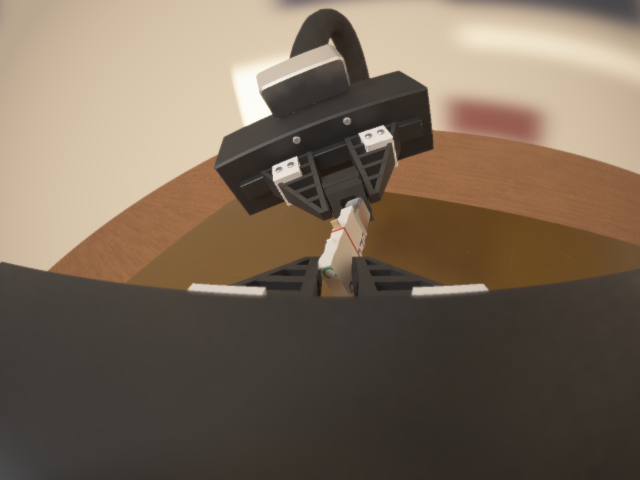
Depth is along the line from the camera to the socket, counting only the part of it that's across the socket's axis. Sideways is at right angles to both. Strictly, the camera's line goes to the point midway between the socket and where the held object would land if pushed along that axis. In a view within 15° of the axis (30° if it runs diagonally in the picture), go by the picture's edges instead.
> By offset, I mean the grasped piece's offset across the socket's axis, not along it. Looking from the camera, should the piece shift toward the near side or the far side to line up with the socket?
Far side
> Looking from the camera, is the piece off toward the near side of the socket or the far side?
Near side
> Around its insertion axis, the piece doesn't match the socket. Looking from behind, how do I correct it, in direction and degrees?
Clockwise by 8°
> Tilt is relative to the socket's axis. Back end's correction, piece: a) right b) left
a
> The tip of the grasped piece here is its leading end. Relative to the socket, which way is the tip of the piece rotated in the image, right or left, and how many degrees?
Right, 18 degrees
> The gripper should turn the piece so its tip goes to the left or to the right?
So the tip goes to the left.
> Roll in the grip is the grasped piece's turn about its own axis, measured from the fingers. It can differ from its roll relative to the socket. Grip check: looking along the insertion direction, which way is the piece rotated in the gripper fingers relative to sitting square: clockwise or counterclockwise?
Counterclockwise
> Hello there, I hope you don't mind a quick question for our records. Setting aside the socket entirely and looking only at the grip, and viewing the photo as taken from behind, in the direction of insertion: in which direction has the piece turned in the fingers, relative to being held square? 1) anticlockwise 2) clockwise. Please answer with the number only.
1
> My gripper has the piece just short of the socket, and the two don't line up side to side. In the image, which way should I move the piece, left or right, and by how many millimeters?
Left, 3.2 mm
